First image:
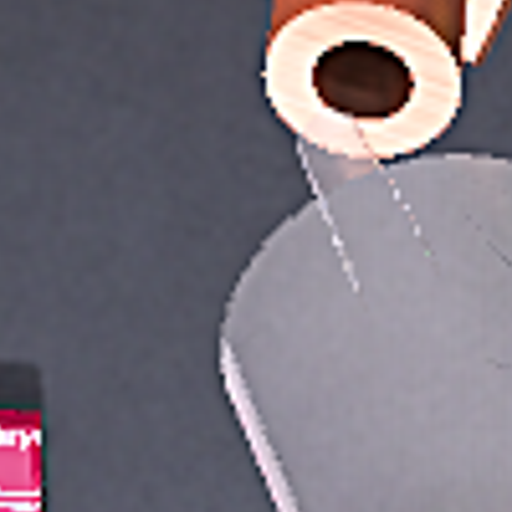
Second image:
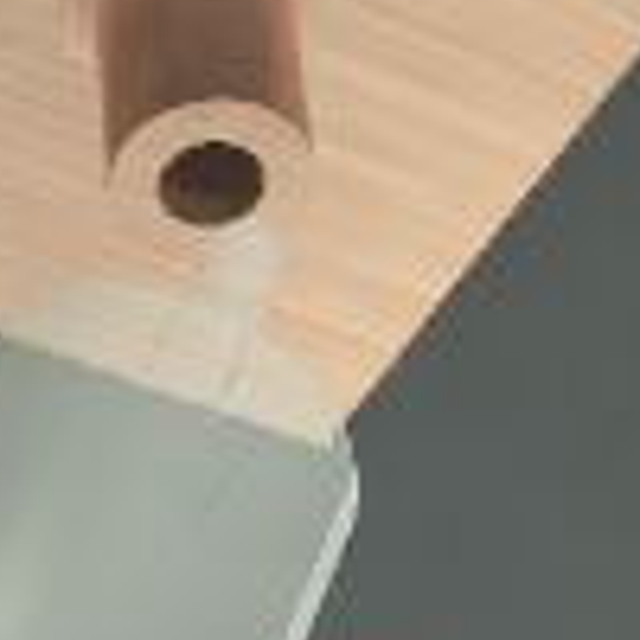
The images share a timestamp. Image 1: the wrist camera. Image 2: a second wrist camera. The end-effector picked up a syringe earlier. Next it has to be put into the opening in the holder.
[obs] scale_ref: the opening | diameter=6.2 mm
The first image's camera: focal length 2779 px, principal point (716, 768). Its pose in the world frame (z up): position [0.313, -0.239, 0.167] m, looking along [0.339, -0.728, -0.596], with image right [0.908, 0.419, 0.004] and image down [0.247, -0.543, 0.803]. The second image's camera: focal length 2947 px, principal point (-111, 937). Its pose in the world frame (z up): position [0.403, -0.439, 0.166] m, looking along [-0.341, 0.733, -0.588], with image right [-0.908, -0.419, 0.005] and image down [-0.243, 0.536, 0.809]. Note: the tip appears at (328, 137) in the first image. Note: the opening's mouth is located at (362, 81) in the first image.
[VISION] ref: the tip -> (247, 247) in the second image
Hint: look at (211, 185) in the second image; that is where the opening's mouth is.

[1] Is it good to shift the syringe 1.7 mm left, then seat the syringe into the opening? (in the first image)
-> Not yet. That move goes the wrong way. Tilt the syringe's back end 21° left and 6° away from the camera, pivoting on its tip. Shift the syringe 1.7 mm right. Then guide it straight in.
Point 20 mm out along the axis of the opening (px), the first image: (337, 315)
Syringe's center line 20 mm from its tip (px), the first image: (435, 356)
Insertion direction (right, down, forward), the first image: [0.00, -0.80, 0.60]
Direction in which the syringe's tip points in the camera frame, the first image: [-0.38, -0.73, 0.57]
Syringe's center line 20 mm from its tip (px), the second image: (131, 493)
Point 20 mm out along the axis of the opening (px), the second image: (237, 435)
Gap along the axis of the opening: 5.2 mm
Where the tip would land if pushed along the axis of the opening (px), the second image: (240, 186)
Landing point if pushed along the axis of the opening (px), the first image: (335, 80)
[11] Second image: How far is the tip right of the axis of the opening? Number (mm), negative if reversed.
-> 1.6
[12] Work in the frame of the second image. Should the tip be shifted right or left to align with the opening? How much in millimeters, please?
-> Left, 1.6 mm
